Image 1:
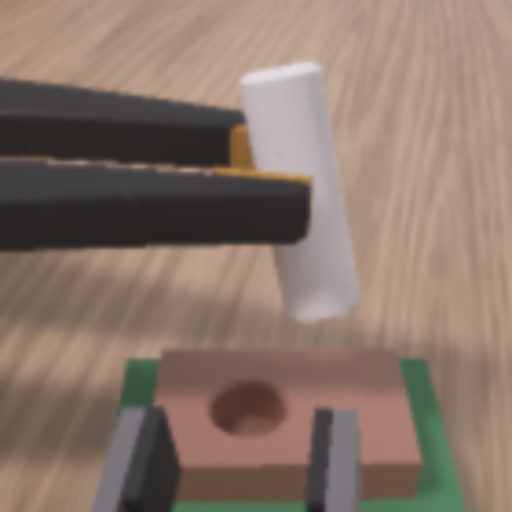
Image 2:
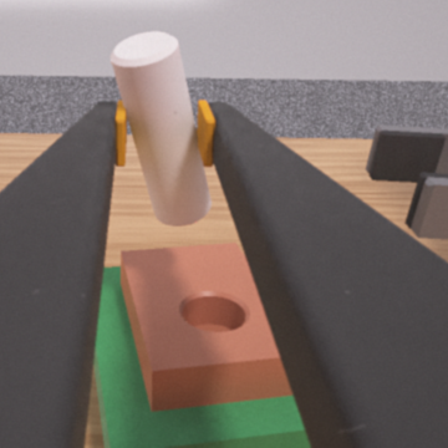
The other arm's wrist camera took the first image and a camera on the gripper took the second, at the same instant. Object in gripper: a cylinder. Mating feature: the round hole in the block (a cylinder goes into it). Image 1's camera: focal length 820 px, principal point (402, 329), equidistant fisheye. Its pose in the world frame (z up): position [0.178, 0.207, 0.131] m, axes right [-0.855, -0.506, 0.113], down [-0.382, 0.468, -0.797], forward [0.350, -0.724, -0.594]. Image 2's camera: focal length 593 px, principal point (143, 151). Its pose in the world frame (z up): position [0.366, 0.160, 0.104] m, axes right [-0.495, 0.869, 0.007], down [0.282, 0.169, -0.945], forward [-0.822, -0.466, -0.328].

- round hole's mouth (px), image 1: (248, 407)
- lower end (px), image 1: (323, 309)
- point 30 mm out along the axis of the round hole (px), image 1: (247, 278)
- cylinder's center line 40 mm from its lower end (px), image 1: (284, 96)
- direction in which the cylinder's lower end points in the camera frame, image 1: [0.14, 0.91, 0.39]
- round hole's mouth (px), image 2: (214, 310)
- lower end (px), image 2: (183, 209)
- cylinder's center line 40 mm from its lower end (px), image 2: (147, 65)
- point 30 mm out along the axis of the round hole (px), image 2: (220, 193)
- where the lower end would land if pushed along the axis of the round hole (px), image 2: (181, 280)
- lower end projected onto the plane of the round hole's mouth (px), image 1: (318, 390)

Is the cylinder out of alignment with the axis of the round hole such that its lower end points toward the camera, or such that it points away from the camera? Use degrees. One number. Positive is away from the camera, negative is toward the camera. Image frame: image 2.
+16

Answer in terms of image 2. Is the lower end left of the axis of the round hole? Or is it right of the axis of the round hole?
left

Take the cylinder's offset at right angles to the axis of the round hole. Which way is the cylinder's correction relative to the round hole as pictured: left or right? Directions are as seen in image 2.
Right

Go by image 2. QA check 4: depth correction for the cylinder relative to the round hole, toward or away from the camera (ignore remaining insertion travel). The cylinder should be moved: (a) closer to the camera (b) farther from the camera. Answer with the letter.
a

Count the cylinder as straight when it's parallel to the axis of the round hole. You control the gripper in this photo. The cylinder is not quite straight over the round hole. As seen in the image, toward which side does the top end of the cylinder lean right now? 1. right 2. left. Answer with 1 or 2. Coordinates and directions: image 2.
2

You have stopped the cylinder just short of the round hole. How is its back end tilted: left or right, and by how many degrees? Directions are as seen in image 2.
Left, 12°

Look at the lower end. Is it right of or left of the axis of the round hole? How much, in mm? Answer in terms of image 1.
right, 13.7 mm

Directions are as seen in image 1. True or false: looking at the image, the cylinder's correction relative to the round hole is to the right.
False
